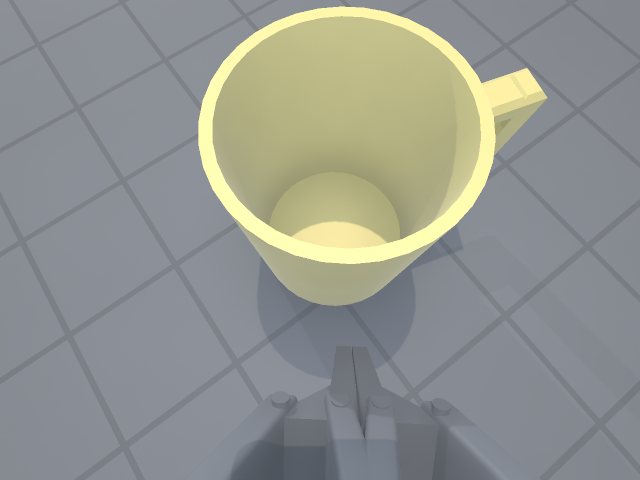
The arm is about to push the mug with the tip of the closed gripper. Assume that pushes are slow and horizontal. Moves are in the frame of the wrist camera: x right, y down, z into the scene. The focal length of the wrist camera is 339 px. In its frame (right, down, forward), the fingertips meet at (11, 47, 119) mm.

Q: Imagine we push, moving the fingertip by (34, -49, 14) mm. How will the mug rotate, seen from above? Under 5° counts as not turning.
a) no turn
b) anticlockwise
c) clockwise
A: b
